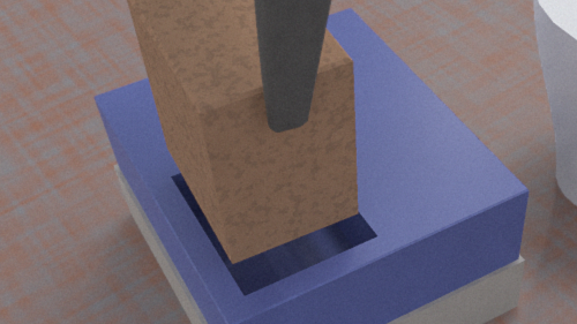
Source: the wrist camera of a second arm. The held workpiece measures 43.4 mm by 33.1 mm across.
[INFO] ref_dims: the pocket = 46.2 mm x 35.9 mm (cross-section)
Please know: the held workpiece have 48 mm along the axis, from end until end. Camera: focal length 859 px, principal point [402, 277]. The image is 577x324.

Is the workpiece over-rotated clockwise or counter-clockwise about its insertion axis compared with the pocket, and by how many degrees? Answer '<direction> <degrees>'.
clockwise 2

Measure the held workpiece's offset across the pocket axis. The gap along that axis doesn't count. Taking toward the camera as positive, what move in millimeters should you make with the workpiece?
4.8 mm

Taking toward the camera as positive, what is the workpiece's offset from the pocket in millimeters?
-4.8 mm

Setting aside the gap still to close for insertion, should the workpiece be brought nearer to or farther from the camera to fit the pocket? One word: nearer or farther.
nearer

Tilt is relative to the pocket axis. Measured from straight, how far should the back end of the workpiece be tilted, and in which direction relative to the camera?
2°, away from the camera

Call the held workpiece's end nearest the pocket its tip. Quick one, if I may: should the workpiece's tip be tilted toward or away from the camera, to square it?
Toward

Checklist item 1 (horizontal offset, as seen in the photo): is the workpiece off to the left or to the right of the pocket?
Left

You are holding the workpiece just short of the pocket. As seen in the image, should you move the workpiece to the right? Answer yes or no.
Yes

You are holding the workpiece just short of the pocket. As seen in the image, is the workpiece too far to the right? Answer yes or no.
No
